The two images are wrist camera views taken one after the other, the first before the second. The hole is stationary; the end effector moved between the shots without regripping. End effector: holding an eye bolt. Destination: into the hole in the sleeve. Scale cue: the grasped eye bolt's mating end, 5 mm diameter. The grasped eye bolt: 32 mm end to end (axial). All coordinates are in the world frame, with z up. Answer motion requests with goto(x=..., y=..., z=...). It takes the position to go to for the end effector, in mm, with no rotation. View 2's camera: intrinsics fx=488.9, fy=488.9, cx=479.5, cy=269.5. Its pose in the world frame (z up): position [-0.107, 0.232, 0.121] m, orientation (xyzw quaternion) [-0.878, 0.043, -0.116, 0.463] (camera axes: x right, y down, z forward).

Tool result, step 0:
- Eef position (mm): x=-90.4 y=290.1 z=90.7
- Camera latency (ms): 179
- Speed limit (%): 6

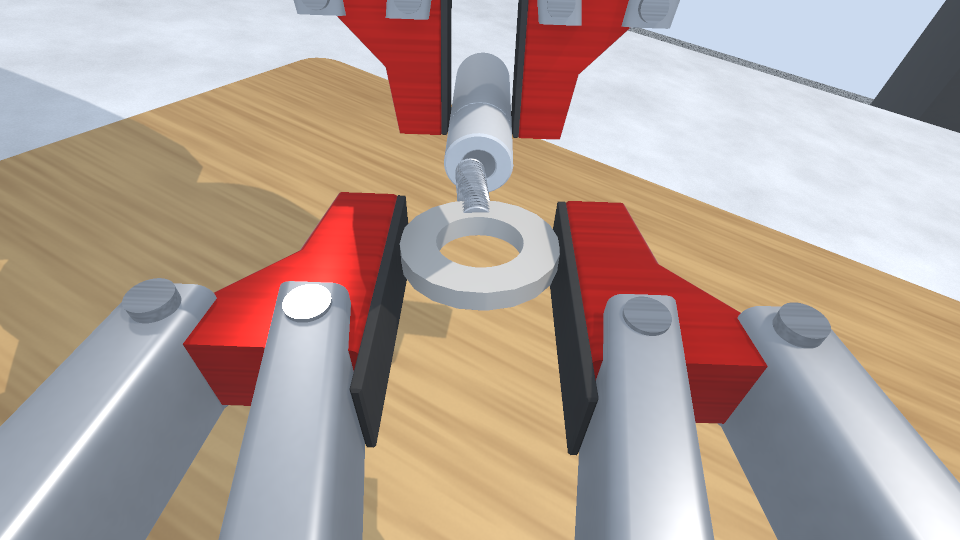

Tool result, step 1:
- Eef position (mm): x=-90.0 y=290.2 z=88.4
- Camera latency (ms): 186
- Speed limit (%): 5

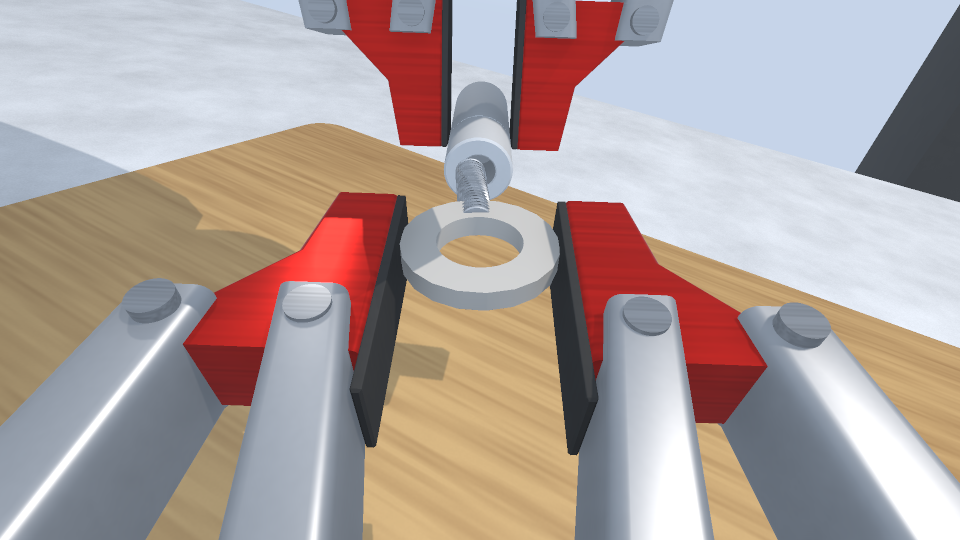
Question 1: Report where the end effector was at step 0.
x=-90.4 y=290.1 z=90.7

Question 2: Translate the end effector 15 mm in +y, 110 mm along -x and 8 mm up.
goto(x=-200.0, y=305.2, z=96.4)
